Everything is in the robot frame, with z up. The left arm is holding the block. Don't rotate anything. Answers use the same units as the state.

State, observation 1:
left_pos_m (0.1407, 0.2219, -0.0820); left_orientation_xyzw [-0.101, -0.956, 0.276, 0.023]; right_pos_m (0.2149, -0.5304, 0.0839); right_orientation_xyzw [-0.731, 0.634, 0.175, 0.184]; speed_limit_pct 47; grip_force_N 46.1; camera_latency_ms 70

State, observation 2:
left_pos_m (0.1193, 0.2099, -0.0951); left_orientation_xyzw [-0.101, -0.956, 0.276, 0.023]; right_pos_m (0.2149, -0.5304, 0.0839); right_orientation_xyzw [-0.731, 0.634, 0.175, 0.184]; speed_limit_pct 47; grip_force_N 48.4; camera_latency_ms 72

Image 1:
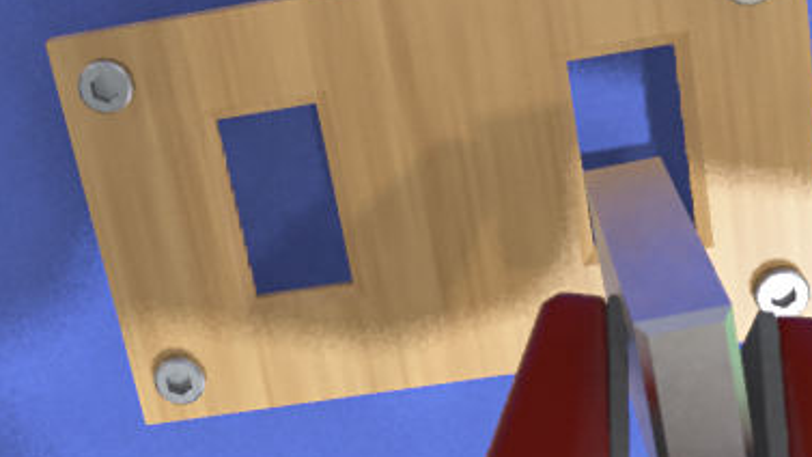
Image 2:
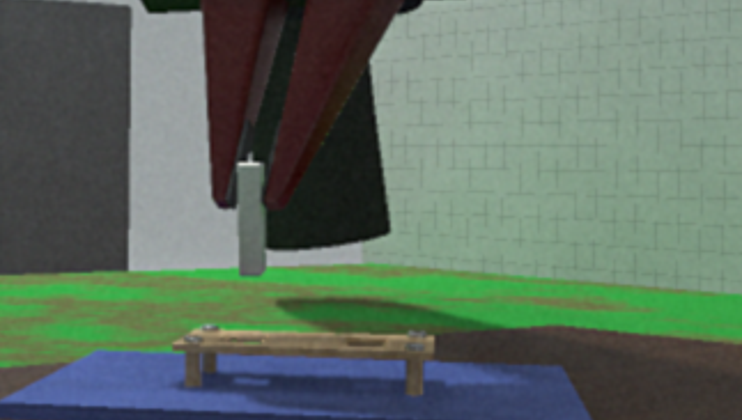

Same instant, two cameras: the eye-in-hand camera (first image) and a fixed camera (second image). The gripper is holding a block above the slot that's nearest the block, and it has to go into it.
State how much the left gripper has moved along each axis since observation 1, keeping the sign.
(-0.0214, -0.0120, -0.0131)
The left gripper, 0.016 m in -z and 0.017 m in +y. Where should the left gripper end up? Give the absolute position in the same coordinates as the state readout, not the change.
(0.1193, 0.2269, -0.1111)
